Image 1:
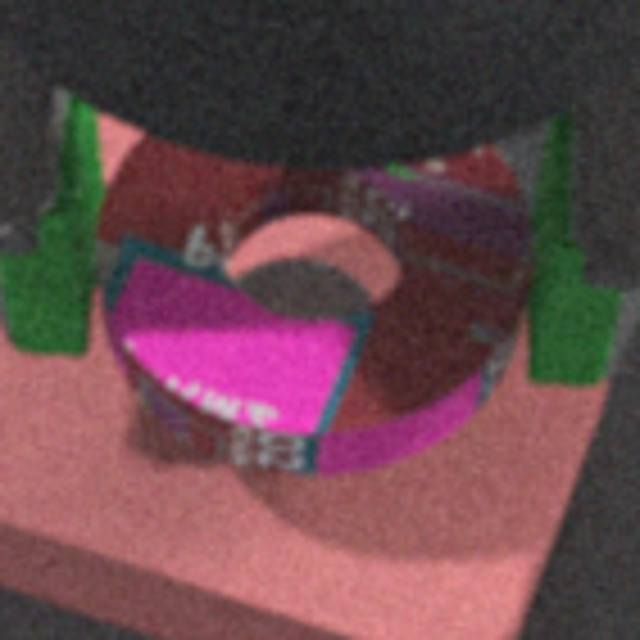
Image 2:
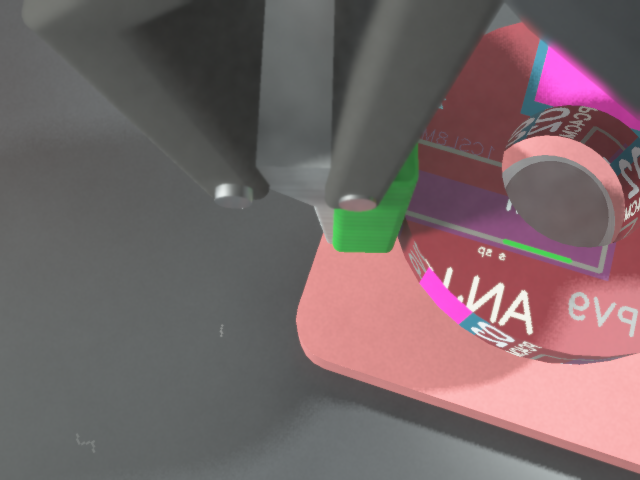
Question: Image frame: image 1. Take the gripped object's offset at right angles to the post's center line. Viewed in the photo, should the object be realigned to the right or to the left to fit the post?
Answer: Left
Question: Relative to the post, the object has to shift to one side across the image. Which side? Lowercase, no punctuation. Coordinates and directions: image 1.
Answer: left
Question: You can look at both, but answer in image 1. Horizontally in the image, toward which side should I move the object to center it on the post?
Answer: The left.
